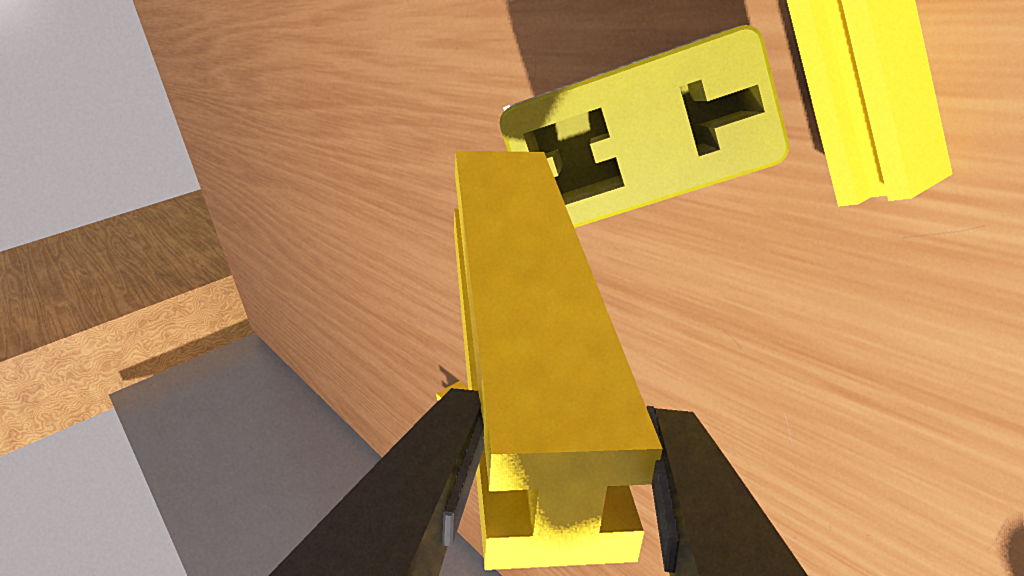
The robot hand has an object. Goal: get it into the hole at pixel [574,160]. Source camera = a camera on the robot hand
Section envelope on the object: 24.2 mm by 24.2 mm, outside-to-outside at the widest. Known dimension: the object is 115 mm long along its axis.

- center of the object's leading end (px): (497, 192)
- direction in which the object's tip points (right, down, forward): [-0.10, -0.53, 0.84]
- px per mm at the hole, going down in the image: 3.0
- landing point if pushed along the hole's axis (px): (516, 175)
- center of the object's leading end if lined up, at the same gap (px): (568, 173)

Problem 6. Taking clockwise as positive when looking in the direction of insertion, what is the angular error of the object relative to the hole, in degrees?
22°

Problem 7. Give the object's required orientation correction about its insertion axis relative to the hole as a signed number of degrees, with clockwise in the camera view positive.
-22°

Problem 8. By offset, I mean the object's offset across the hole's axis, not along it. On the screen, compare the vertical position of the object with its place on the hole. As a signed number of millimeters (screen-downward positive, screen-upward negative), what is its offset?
+5 mm

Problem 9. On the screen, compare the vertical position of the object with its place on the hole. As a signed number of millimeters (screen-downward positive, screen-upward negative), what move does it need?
-5 mm

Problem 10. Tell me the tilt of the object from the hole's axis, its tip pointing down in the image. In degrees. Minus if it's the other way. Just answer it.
-17

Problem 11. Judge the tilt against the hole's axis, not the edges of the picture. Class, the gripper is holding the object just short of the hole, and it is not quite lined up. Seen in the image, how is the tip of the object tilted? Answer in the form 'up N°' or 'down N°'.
up 17°

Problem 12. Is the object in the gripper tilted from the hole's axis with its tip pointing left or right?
left
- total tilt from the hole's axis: 21°
